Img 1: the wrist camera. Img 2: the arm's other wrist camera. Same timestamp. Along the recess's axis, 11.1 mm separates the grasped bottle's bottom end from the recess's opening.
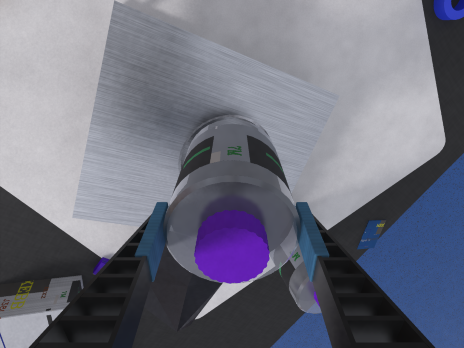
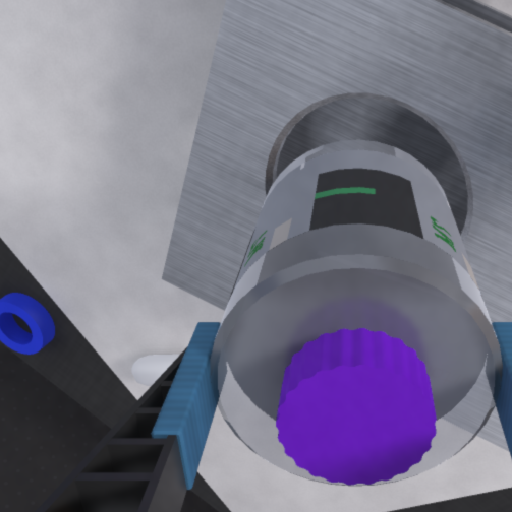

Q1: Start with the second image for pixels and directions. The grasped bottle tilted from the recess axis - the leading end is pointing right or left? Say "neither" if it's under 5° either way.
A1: Left

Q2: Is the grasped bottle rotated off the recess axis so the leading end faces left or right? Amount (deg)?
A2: 15.5° left

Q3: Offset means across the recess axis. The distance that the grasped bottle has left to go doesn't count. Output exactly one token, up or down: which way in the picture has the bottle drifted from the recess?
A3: down

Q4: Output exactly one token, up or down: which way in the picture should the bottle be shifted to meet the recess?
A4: up

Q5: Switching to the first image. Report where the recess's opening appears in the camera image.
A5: [228, 163]

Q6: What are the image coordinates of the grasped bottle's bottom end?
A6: [231, 161]

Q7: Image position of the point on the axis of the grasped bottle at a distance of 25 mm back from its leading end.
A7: [231, 178]

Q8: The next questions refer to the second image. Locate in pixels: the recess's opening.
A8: [364, 201]

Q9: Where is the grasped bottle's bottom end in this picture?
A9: [356, 230]

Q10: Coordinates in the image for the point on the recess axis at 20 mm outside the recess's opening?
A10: [348, 225]

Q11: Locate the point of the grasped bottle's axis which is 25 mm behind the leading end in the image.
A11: [356, 266]

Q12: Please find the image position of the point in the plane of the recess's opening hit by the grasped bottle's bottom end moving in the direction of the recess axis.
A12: [364, 217]

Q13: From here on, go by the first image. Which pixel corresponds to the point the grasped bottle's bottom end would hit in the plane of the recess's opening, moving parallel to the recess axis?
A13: [228, 155]
